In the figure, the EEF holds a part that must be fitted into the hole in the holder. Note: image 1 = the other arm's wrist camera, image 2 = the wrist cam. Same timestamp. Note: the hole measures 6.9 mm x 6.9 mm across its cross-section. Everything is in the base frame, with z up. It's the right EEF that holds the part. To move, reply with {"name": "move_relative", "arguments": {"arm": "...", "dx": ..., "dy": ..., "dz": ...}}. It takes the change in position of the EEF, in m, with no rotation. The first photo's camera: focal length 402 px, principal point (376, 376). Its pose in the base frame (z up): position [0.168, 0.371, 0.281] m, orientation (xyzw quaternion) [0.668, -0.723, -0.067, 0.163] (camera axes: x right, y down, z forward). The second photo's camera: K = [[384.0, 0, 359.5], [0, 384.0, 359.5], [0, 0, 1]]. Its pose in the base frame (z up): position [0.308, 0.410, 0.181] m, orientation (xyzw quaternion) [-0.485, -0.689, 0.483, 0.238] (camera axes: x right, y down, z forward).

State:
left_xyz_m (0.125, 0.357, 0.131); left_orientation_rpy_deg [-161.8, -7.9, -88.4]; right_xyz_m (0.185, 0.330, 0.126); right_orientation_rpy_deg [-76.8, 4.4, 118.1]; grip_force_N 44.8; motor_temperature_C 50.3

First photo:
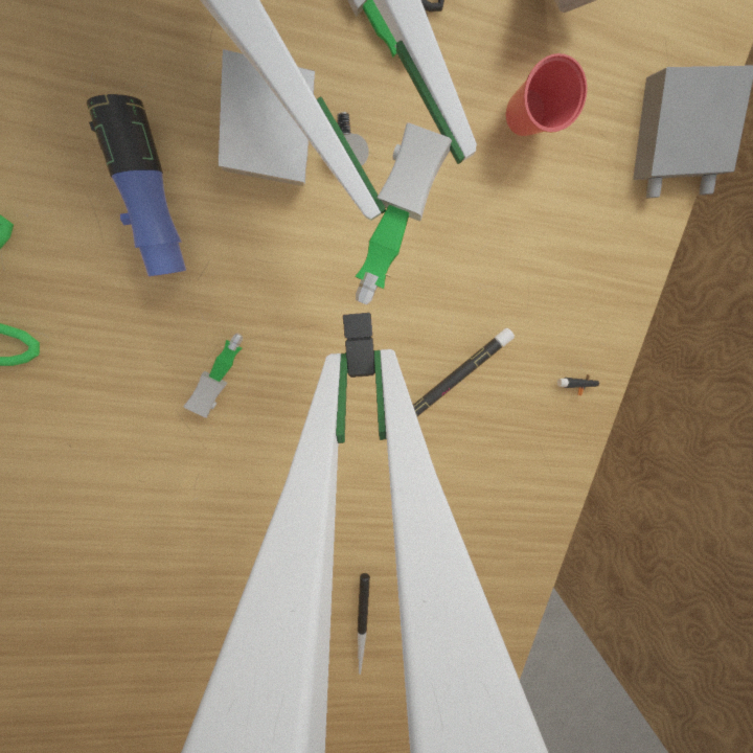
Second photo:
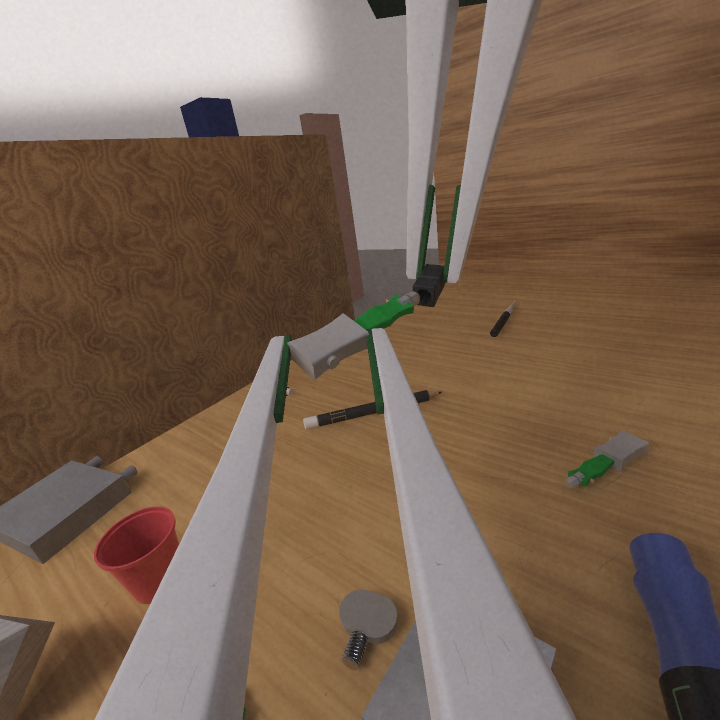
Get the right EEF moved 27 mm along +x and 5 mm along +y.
{"name": "move_relative", "arguments": {"arm": "right", "dx": 0.027, "dy": 0.005, "dz": 0.000}}
